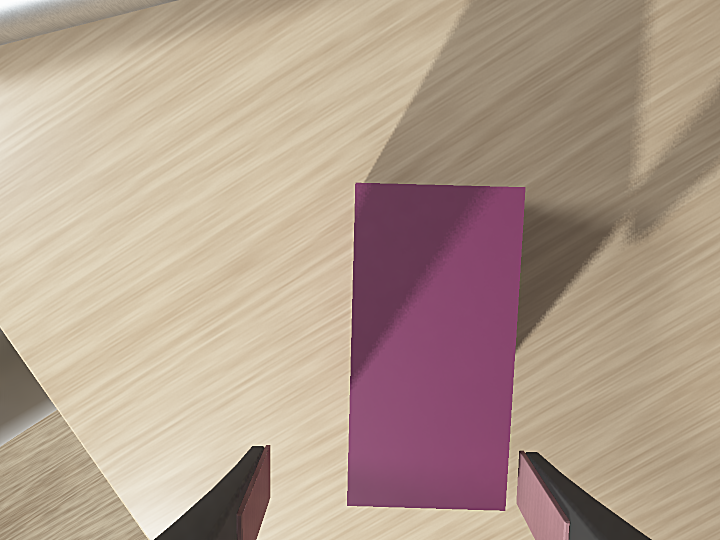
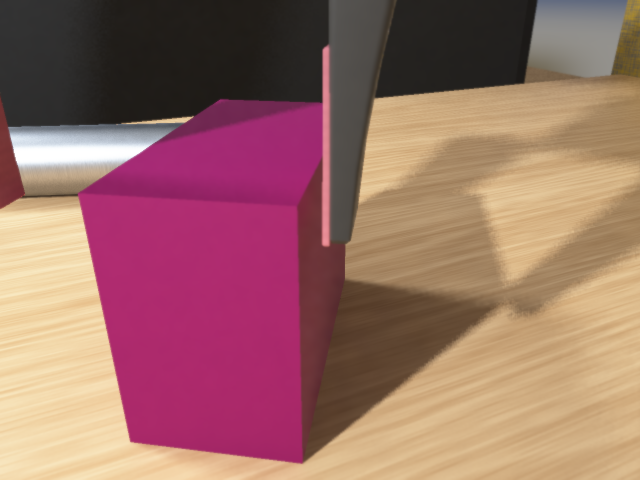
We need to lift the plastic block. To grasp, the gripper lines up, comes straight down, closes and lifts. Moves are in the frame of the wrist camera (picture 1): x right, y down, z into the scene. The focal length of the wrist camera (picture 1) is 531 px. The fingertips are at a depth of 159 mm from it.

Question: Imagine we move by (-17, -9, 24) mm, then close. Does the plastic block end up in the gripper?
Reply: No

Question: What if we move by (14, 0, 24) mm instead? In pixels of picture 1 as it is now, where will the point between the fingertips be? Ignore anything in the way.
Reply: (431, 447)
